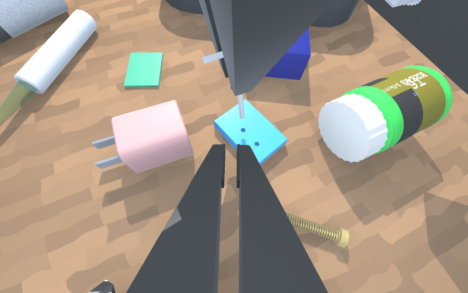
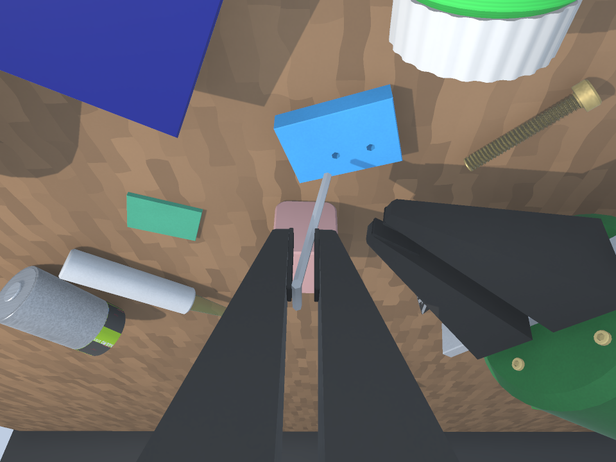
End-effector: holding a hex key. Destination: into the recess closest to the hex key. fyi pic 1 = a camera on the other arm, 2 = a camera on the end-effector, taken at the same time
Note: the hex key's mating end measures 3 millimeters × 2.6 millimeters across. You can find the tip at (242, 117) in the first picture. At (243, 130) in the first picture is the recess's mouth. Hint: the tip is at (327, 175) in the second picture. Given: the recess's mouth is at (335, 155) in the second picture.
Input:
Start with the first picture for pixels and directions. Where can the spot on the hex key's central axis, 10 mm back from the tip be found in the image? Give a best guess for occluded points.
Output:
(241, 105)
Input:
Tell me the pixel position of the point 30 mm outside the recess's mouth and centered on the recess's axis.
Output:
(247, 101)
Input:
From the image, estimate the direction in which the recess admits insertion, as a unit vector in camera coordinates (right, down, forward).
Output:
[-0.04, 0.42, 0.91]
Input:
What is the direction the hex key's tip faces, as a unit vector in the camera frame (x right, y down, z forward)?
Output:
[0.10, 0.58, 0.81]
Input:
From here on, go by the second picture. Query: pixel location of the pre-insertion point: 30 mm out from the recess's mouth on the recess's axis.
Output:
(339, 221)
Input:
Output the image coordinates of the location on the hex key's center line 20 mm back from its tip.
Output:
(314, 221)
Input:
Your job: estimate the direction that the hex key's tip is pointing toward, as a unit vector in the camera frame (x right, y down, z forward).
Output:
[0.23, -0.81, 0.53]
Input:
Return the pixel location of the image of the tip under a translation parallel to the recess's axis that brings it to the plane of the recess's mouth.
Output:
(327, 155)
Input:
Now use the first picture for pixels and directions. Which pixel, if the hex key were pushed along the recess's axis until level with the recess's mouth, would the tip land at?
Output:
(241, 126)
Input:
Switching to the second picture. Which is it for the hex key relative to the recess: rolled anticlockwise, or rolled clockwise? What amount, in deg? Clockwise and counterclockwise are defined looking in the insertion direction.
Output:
Can't tell exactly from this view: somewhere between 51.0 deg clockwise and 14.0 deg clockwise. I'd look again from closer, or from another side.
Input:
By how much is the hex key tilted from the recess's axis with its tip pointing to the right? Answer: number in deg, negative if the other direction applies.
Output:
13.2
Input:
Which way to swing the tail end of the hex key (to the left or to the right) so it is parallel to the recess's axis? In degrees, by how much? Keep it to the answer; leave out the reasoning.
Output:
right, 13.2 deg
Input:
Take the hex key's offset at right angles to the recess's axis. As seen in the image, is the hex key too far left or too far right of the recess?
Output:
Too far left
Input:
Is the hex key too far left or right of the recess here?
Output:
left
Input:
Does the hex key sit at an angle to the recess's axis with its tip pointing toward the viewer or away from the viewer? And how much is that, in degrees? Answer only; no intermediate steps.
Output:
toward, 2.0 deg
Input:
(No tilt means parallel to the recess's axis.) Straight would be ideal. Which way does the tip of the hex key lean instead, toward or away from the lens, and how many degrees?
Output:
Toward the lens, 2.0°
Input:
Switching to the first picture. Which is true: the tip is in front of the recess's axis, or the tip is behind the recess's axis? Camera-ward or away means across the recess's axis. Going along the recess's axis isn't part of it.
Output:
behind
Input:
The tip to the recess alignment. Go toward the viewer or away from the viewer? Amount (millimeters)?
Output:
toward, 2.7 mm
